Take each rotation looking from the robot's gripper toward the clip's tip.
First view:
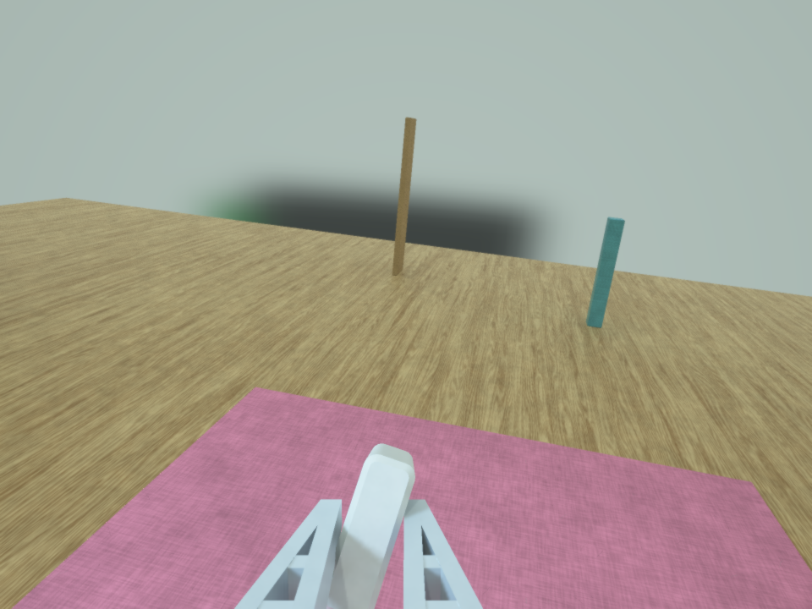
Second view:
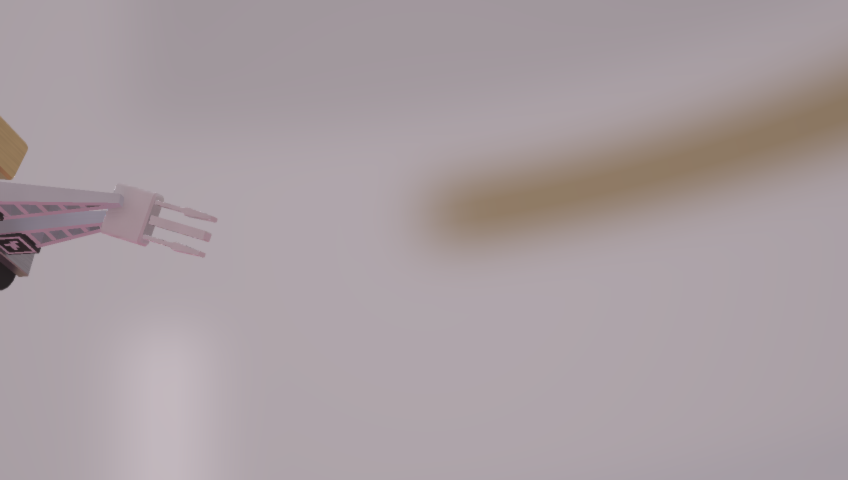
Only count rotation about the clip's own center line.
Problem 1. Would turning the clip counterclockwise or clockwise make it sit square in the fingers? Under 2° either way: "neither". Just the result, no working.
counterclockwise
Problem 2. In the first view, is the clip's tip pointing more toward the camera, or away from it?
away
